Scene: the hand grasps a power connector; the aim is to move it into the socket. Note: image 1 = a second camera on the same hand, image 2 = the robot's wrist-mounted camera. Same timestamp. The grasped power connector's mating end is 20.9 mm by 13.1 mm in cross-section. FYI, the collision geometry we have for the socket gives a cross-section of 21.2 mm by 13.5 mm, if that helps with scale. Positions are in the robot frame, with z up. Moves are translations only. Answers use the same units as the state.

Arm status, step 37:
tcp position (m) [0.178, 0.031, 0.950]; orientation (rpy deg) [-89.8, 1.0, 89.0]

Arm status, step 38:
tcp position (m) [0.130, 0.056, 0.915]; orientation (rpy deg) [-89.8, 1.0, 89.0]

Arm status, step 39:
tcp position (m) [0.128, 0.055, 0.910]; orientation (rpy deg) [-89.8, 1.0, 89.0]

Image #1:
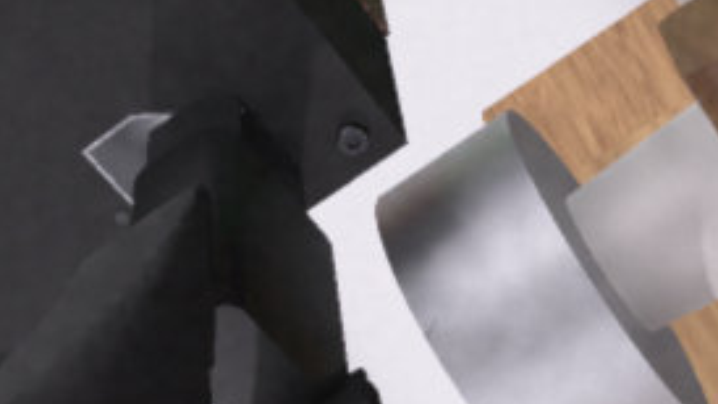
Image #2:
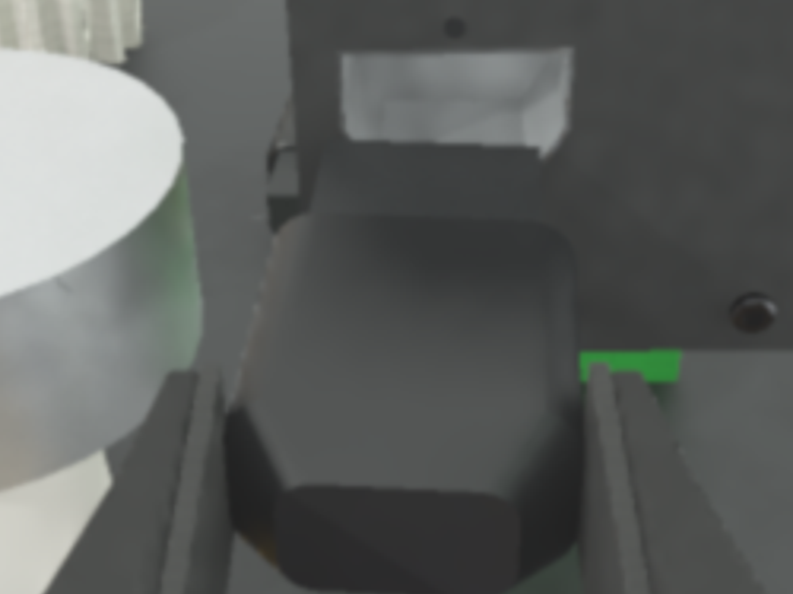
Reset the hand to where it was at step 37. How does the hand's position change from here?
[0.050, -0.024, 0.040]
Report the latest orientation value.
[-89.8, 1.0, 89.0]
